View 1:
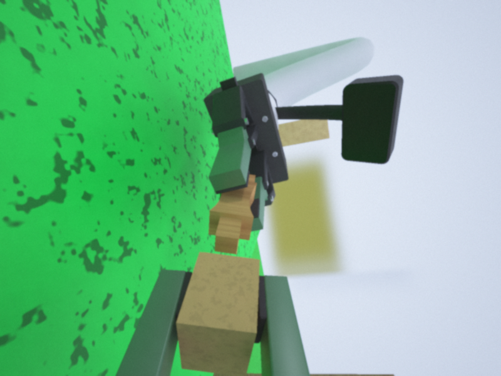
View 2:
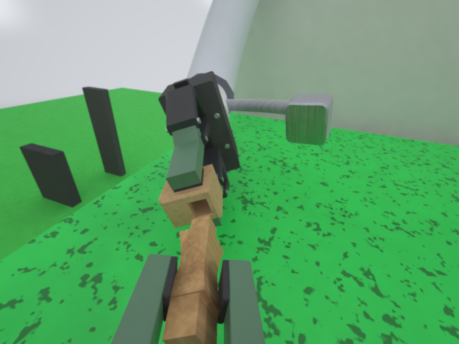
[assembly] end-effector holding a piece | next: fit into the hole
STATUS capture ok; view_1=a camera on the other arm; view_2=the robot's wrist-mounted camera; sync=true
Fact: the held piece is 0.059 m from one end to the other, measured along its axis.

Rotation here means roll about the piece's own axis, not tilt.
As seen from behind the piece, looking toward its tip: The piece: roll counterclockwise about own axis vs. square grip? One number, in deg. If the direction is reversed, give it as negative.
25
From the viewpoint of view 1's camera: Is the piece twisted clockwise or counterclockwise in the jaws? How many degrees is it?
Clockwise, 25°
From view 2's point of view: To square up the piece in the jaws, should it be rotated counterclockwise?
No
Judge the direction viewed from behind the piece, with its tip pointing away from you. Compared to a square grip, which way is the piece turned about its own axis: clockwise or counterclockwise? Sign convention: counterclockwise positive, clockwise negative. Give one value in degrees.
25
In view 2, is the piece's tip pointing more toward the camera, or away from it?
Away
